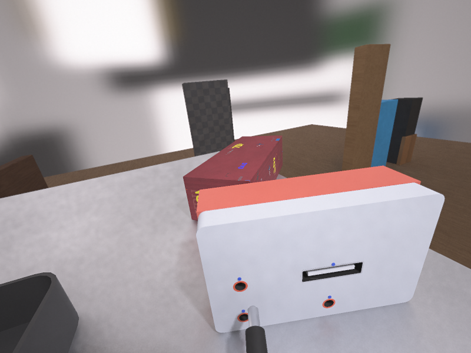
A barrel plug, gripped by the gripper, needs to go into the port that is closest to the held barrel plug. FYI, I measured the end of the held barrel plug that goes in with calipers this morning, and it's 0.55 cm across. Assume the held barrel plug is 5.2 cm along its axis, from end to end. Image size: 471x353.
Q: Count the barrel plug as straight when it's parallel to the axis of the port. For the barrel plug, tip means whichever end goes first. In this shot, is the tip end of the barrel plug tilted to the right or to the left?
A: It's tilted to the right.
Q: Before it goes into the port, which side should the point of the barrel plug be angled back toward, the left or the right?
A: It should be angled back toward the left.
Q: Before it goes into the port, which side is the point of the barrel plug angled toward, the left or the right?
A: It's angled toward the right.
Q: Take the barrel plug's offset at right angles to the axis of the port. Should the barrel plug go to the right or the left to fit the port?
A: It should go to the left.
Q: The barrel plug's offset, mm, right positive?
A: 4.6 mm
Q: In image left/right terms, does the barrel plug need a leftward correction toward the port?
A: Yes
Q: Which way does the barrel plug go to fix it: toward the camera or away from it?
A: Toward the camera, 6.4 mm.
